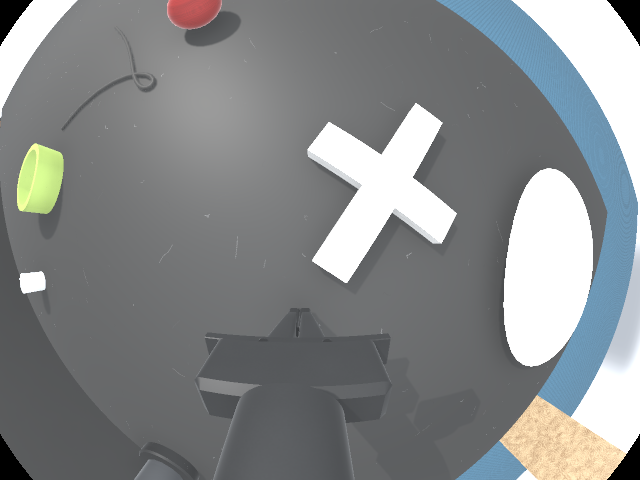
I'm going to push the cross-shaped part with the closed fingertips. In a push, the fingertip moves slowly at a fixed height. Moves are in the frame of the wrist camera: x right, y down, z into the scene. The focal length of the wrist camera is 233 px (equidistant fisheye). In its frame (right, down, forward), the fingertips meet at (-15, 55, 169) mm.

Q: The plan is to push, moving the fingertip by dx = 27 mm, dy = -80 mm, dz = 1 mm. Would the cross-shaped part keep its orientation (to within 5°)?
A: No
